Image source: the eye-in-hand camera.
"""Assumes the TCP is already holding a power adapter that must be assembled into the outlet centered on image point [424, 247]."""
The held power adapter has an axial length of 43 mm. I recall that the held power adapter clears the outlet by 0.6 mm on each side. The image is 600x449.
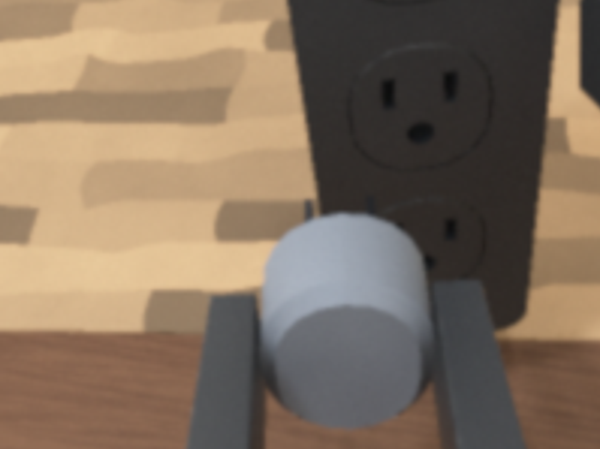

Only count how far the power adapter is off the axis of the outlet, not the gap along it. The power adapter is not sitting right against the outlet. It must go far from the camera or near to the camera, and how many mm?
Far from the camera, by 26.9 mm.
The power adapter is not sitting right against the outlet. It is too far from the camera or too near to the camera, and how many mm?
Too near to the camera, by 26.9 mm.
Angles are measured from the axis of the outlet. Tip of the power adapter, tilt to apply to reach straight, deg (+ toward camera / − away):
9.1°
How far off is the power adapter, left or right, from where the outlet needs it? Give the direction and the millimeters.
18.3 mm left
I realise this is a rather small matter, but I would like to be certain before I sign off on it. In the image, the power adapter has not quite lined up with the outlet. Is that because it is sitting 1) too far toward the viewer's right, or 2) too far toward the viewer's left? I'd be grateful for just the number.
2
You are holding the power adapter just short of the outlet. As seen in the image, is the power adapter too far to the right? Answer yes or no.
No
